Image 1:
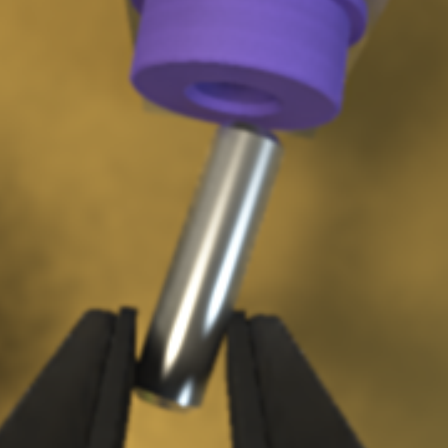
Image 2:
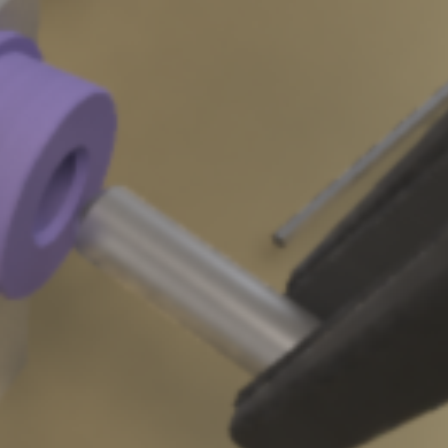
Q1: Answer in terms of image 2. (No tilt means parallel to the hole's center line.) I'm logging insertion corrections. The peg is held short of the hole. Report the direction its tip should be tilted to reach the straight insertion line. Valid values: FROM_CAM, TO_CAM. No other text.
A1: TO_CAM

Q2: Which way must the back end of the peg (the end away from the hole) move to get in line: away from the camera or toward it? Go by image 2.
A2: Away from the camera

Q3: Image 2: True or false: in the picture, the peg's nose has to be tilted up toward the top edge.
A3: False

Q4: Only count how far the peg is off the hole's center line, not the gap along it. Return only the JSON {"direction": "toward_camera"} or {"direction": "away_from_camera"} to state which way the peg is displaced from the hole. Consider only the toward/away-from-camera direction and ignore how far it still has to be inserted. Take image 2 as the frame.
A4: {"direction": "away_from_camera"}
